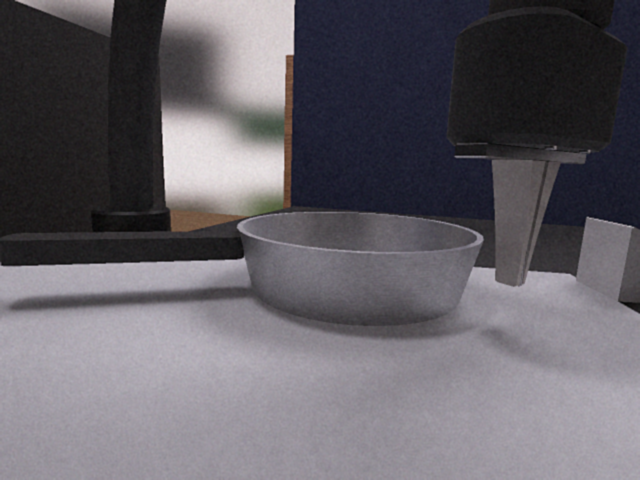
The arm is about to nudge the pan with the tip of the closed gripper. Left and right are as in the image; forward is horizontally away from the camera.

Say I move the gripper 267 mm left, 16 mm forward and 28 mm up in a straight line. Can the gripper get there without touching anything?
No
